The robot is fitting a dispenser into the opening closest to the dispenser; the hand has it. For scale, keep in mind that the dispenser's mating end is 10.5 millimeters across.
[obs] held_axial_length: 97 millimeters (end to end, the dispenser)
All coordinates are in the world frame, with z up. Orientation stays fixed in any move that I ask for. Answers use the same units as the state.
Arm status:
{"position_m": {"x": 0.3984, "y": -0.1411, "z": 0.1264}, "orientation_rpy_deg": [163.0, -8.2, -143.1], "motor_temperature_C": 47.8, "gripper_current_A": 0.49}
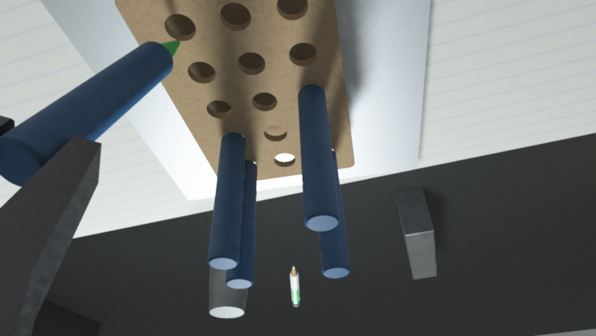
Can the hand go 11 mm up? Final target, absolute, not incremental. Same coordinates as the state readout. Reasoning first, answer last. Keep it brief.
Now at {"x": 0.3984, "y": -0.1411, "z": 0.1264}
Move by {"x": 0.0000, "y": 0.0000, "z": 0.0110}
x: 0.3984 + 0.0000 = 0.3984
y: -0.1411 + 0.0000 = -0.1411
z: 0.1264 + 0.0110 = 0.1374
Answer: {"x": 0.3984, "y": -0.1411, "z": 0.1374}
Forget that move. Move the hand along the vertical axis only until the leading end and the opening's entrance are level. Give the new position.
{"x": 0.3984, "y": -0.1411, "z": 0.1224}
